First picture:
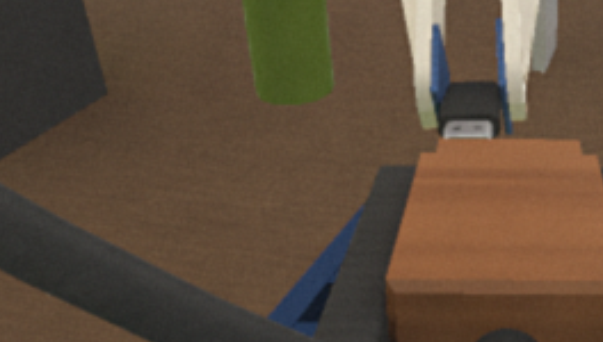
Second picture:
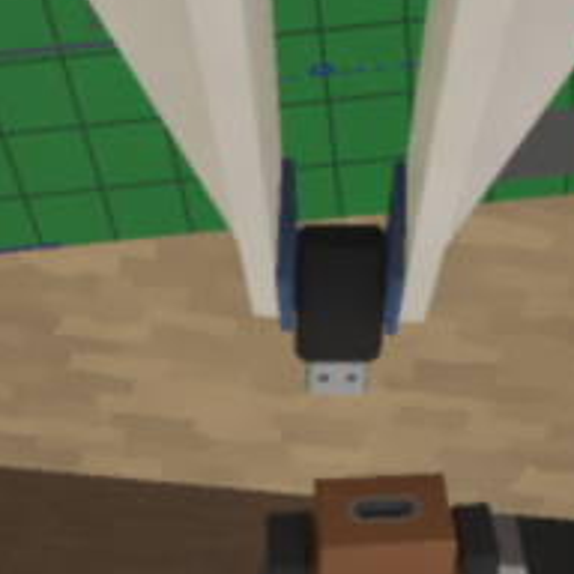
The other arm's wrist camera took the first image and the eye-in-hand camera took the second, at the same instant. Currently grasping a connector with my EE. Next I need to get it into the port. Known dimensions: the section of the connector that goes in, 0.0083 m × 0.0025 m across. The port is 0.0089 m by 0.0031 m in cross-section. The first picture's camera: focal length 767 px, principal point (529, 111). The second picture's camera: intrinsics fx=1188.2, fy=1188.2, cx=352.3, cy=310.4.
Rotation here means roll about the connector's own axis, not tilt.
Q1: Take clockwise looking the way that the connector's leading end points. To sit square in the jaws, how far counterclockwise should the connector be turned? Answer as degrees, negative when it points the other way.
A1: -4
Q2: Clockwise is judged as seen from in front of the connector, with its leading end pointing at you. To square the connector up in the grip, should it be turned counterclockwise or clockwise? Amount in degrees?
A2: 4 deg counterclockwise
